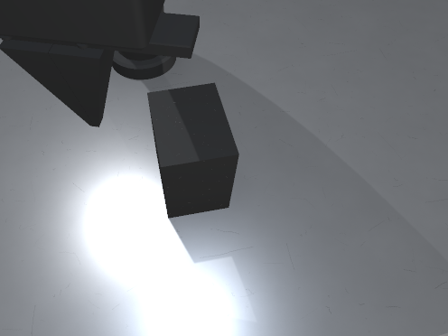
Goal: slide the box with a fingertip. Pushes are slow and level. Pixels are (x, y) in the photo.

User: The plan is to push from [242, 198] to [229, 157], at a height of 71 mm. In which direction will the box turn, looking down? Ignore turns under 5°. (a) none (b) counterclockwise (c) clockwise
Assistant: b
